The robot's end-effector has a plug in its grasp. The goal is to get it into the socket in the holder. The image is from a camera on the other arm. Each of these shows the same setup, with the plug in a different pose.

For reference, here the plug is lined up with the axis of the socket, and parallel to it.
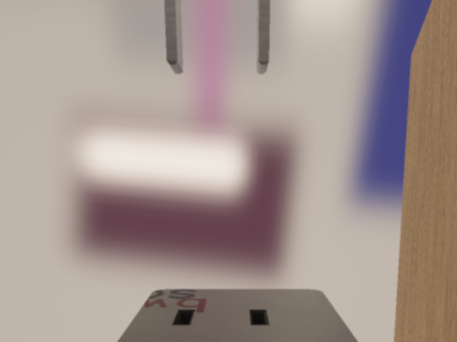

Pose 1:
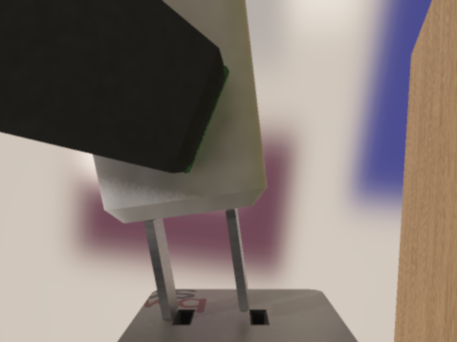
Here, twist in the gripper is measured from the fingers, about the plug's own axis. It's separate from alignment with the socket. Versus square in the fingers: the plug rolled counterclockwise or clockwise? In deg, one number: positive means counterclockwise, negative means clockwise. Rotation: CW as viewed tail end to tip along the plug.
0
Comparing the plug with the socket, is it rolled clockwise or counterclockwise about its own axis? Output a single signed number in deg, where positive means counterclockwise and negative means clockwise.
-2
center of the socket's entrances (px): (221, 316)
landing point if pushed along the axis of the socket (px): (208, 316)

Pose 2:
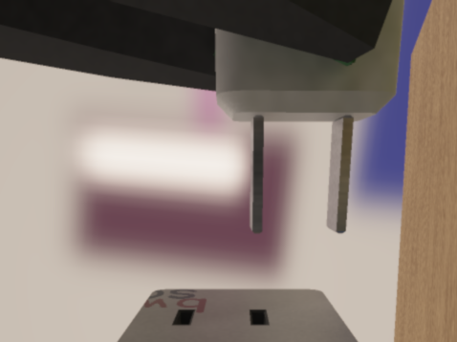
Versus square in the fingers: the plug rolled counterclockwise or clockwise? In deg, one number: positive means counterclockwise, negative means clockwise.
-10
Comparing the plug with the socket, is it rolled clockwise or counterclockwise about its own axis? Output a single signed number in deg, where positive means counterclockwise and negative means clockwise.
+2
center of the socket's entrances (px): (221, 316)
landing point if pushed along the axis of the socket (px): (292, 318)

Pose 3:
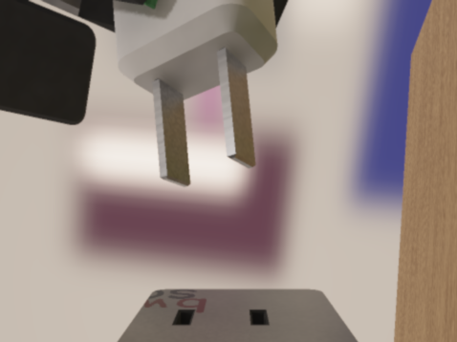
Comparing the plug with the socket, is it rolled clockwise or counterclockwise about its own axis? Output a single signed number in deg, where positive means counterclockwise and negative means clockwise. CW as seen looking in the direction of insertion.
-29
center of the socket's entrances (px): (221, 316)
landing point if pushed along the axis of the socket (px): (210, 313)

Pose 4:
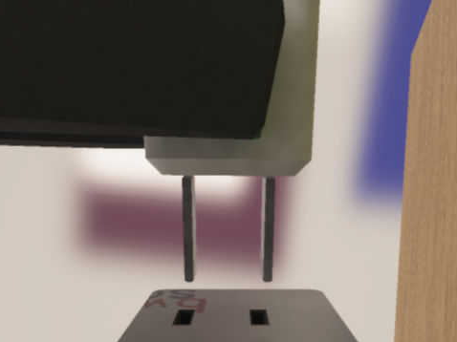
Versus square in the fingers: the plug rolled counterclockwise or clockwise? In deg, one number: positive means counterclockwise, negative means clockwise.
0
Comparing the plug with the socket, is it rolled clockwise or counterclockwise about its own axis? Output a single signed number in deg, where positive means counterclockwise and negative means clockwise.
+1
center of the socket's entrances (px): (221, 316)
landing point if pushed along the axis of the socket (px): (228, 314)

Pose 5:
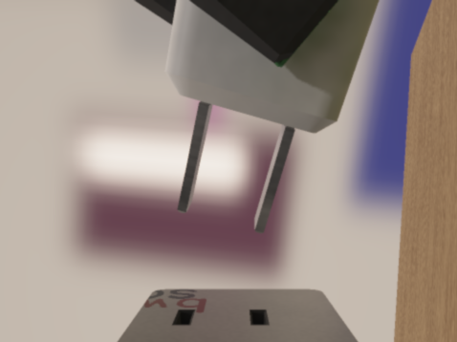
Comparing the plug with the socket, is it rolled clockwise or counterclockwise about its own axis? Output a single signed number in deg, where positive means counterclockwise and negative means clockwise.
-1
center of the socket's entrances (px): (221, 316)
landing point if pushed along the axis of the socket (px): (222, 311)

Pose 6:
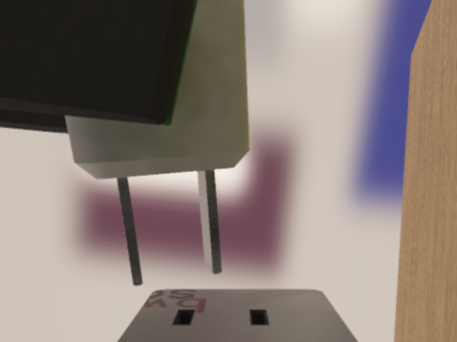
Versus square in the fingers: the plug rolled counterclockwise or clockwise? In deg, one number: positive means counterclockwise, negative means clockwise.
+16
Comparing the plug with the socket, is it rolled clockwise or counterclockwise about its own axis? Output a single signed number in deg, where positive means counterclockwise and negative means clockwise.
+16
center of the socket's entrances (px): (221, 316)
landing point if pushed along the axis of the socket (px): (177, 316)

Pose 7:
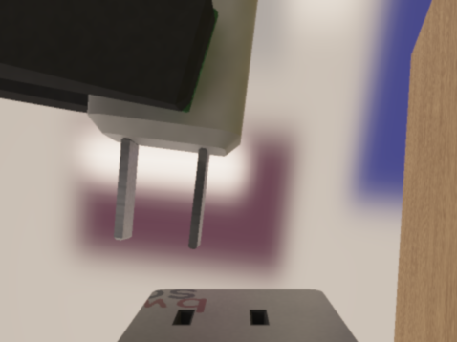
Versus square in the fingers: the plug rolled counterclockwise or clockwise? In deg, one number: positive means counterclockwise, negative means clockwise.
0
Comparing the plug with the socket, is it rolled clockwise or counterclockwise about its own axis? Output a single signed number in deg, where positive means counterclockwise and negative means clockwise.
0
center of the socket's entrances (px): (221, 316)
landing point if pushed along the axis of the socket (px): (161, 305)
